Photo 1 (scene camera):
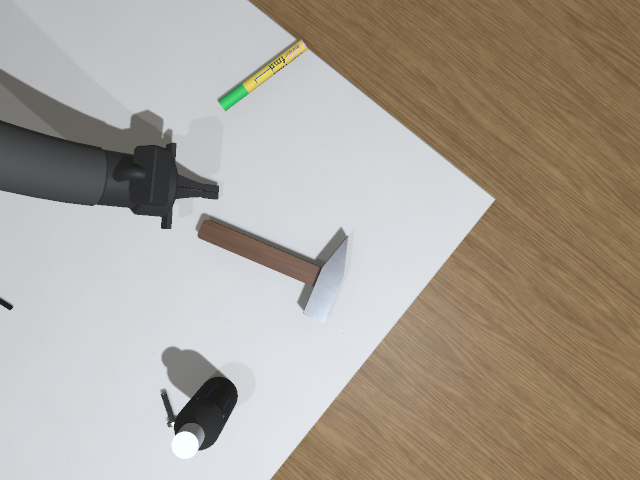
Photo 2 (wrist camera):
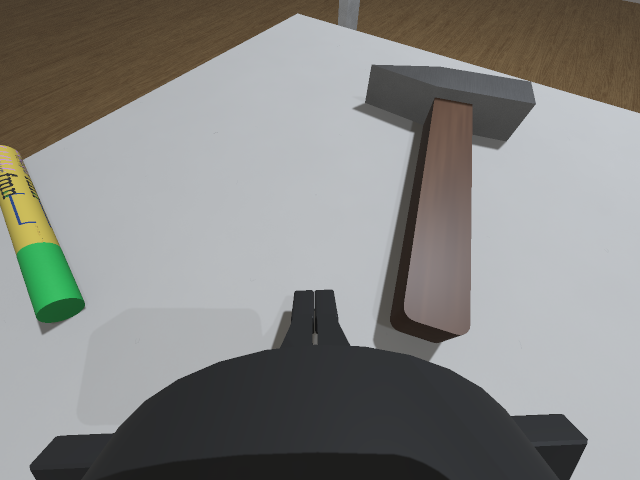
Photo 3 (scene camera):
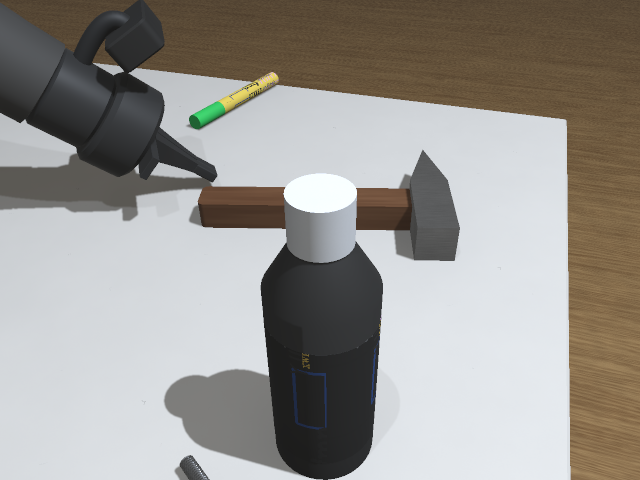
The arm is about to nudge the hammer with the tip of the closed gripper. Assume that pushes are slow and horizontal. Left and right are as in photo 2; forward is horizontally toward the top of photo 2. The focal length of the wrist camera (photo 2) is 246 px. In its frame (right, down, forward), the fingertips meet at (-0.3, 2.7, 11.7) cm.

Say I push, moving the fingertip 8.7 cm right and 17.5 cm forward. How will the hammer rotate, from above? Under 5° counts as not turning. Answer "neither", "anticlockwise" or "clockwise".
clockwise

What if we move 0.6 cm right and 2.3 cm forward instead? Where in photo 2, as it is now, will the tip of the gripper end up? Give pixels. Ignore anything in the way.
(326, 253)
